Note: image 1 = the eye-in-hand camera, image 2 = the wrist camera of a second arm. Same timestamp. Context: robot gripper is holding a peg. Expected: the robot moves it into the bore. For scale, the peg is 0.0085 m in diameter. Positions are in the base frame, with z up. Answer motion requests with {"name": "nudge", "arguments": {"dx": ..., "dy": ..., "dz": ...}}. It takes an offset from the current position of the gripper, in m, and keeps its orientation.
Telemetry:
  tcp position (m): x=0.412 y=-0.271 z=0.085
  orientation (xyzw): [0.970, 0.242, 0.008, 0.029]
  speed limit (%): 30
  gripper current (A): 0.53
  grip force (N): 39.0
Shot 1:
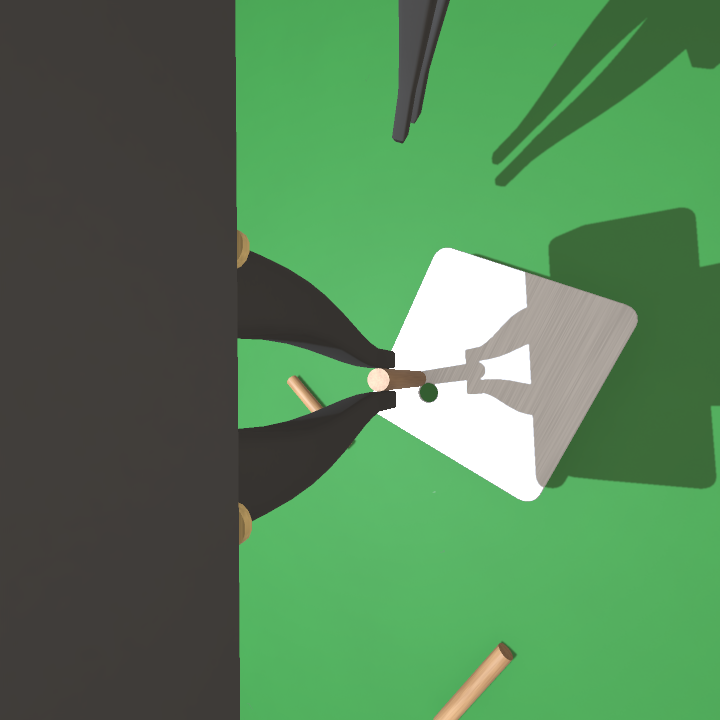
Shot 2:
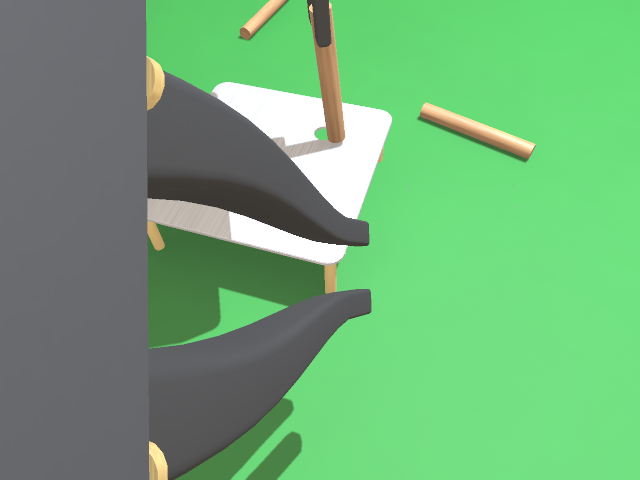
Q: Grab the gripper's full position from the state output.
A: x=0.412 y=-0.271 z=0.085
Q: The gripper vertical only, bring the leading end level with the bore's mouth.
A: {"name": "nudge", "arguments": {"dx": 0.000, "dy": 0.000, "dz": -0.003}}
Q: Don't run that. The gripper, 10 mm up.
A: {"name": "nudge", "arguments": {"dx": 0.000, "dy": 0.000, "dz": 0.010}}
